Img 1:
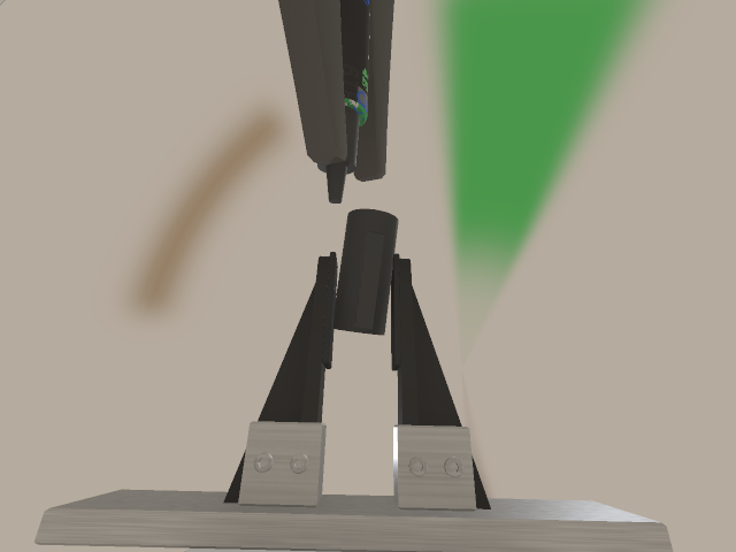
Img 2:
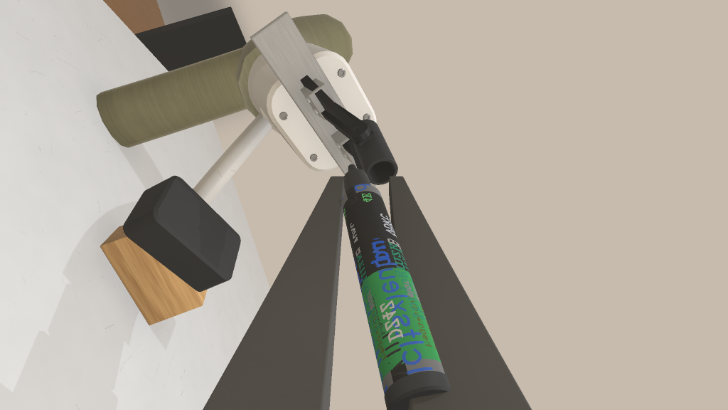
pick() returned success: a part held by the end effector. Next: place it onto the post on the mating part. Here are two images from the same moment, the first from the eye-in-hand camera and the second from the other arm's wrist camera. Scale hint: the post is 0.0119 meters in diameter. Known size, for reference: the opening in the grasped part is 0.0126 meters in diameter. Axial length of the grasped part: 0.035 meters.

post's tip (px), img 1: (335, 201)
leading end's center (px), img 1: (373, 217)
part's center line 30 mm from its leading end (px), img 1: (360, 315)
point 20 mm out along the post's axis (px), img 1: (332, 273)
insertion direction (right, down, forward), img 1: [0.03, -0.99, 0.12]
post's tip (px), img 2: (351, 167)
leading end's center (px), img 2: (382, 172)
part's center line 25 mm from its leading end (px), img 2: (369, 142)
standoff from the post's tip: 1 mm
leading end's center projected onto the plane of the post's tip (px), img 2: (382, 173)
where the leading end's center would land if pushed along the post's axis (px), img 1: (373, 214)
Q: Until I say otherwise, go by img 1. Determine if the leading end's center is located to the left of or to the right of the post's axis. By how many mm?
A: right, 11 mm
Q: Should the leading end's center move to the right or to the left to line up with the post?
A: left
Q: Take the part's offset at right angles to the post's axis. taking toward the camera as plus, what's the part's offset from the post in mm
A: -10 mm
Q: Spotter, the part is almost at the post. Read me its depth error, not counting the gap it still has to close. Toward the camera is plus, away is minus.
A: -10 mm
